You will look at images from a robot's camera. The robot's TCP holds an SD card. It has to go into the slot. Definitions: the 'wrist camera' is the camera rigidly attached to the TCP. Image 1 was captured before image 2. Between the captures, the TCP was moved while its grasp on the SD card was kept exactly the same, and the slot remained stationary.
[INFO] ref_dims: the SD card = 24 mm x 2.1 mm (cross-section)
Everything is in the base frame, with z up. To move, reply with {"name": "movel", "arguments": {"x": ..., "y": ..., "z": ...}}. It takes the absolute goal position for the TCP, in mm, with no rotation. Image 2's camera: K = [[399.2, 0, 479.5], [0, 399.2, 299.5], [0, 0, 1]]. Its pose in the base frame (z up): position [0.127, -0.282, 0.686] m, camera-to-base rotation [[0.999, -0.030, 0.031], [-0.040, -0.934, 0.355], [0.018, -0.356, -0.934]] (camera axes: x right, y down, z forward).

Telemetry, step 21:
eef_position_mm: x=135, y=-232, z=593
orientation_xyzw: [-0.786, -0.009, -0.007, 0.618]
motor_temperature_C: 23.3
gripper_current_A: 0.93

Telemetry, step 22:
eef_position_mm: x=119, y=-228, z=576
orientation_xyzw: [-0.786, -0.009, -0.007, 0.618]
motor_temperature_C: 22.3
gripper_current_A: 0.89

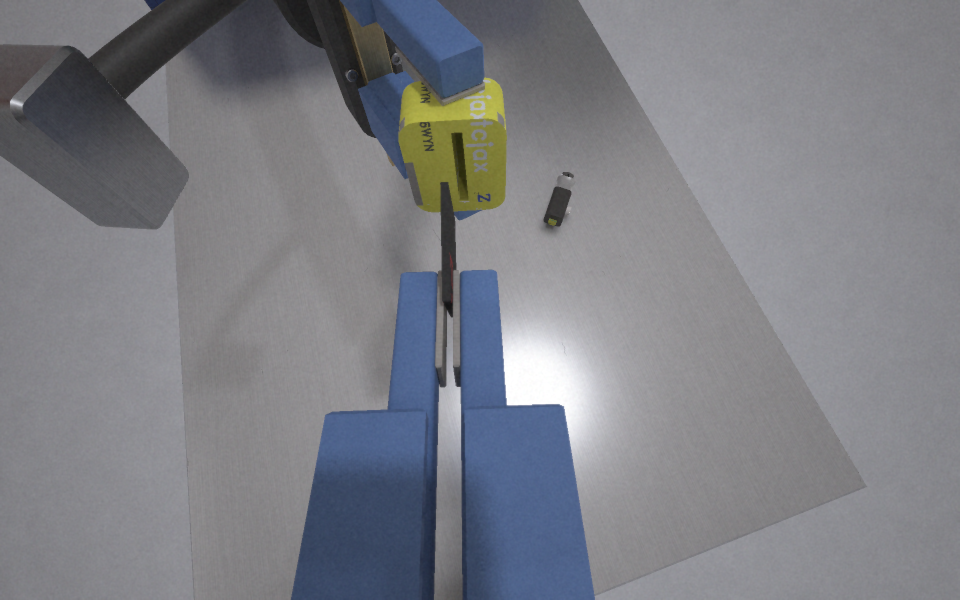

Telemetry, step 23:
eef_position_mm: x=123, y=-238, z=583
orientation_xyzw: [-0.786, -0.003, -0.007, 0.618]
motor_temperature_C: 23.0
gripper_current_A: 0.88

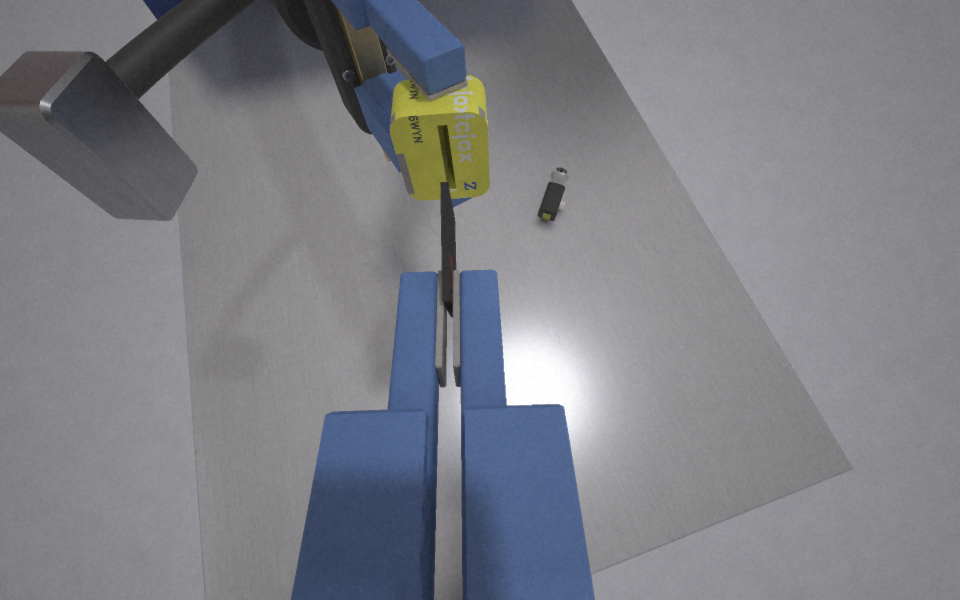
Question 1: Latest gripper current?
0.88 A
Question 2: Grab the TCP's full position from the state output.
x=123, y=-238, z=583
